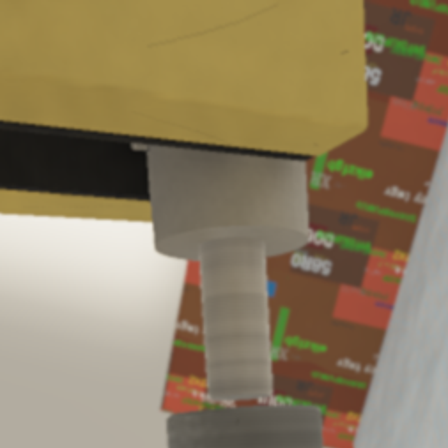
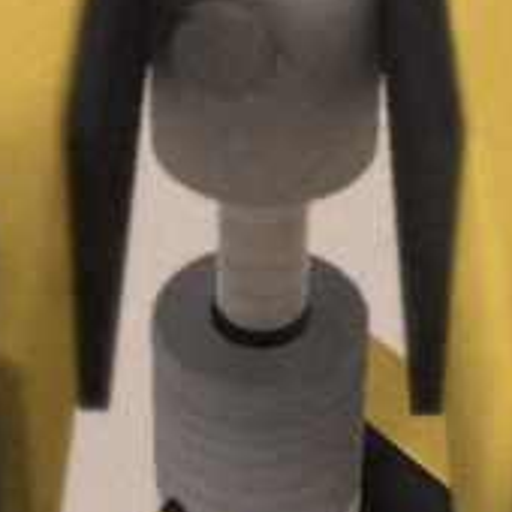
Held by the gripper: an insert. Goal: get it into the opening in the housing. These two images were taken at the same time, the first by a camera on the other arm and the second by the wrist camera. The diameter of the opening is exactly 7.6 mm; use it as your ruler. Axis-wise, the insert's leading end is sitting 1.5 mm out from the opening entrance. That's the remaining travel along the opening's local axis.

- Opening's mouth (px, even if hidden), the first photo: x=243, y=412
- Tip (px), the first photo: x=240, y=397
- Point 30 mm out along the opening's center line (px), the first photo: x=225, y=103
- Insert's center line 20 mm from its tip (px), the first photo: x=228, y=193
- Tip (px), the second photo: x=261, y=300
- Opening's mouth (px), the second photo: x=260, y=312
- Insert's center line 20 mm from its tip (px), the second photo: x=265, y=76
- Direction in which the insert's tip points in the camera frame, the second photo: [-0.02, 0.85, 0.52]
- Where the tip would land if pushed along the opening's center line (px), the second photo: x=261, y=315
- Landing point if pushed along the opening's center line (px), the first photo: x=241, y=412
